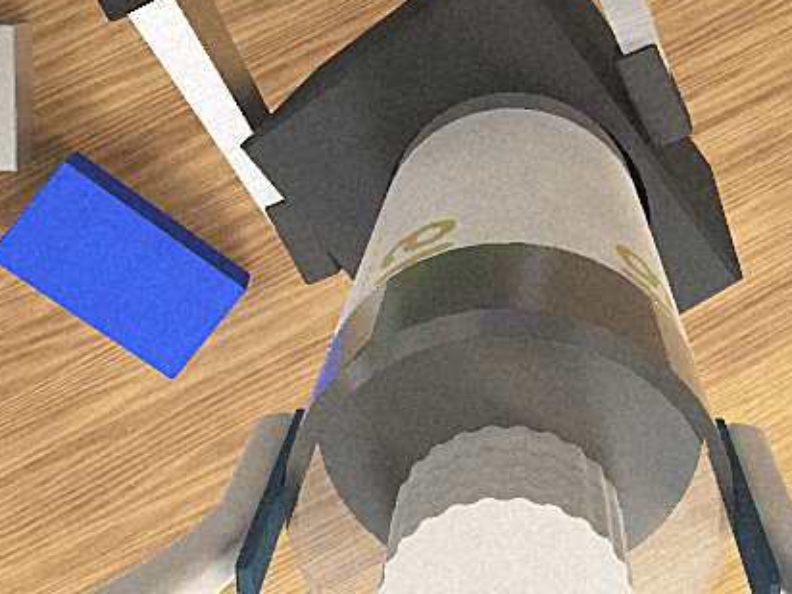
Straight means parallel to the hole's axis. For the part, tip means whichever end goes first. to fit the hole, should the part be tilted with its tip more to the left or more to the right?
right
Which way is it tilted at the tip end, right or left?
left
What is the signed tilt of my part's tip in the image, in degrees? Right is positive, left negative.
-4°
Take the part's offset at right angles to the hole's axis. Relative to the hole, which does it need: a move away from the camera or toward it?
away
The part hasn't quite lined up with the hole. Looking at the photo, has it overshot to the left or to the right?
It has overshot to the left.
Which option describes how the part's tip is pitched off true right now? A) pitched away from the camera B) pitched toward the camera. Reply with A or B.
A
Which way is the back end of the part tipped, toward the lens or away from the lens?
Toward the lens
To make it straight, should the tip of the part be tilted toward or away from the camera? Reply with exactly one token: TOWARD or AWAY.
TOWARD
